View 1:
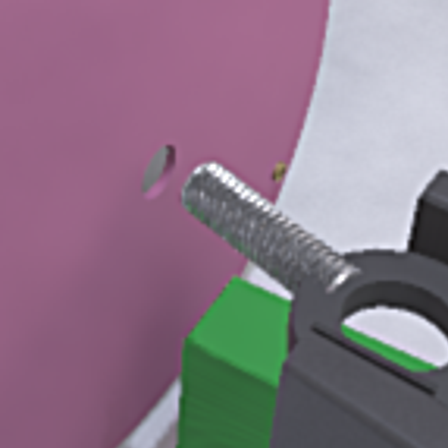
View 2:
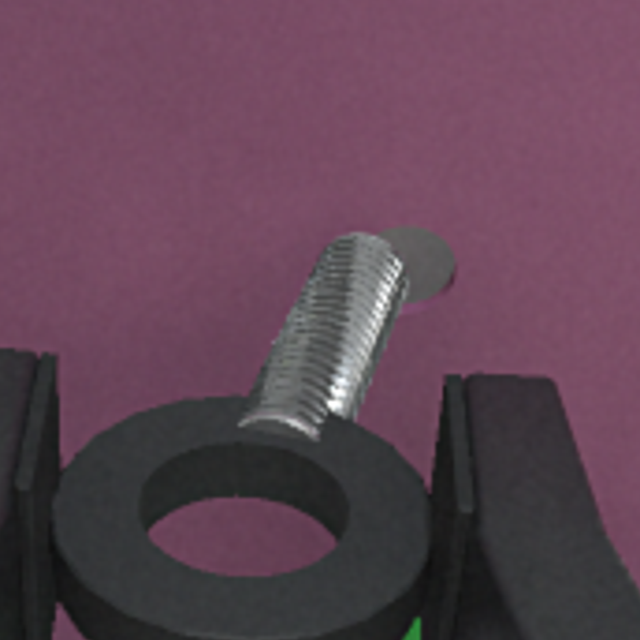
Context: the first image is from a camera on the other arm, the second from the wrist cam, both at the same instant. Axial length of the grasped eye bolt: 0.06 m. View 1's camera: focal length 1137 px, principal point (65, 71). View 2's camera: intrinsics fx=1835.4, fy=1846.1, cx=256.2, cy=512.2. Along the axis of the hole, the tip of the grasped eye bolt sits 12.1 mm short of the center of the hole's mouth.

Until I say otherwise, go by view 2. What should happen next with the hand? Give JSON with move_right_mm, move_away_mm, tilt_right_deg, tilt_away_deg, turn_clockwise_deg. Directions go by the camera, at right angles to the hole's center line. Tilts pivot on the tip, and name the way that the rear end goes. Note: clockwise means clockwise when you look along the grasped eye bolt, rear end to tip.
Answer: {"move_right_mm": 4.3, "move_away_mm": 7.5, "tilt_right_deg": 14, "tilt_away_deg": 2, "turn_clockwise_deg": 0}
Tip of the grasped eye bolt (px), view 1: (199, 184)
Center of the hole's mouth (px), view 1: (159, 172)
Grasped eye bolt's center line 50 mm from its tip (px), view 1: (431, 364)
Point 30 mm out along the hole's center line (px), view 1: (301, 241)
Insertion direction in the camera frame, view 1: [-0.78, -0.35, 0.52]
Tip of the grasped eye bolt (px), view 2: (364, 273)
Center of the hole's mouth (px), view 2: (405, 270)
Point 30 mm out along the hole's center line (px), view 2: (416, 435)
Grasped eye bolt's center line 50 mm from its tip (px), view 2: (220, 581)
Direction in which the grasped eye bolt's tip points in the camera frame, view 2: [0.28, -0.60, 0.75]
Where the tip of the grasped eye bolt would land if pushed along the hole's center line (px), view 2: (362, 213)
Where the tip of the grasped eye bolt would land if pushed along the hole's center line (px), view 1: (143, 157)
